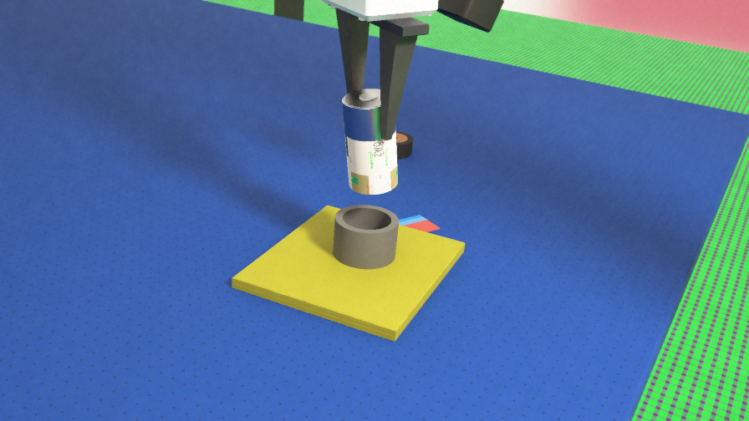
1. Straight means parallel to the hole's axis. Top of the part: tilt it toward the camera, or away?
Away
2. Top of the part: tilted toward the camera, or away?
Toward
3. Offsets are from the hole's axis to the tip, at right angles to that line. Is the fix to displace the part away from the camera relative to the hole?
Yes
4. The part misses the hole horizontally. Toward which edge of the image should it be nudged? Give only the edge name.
left
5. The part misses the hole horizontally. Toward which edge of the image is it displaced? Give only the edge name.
right
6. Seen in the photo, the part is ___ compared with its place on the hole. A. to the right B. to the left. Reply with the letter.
A
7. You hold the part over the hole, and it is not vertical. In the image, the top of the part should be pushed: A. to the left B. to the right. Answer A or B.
B
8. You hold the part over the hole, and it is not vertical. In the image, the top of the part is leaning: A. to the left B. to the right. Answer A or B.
A
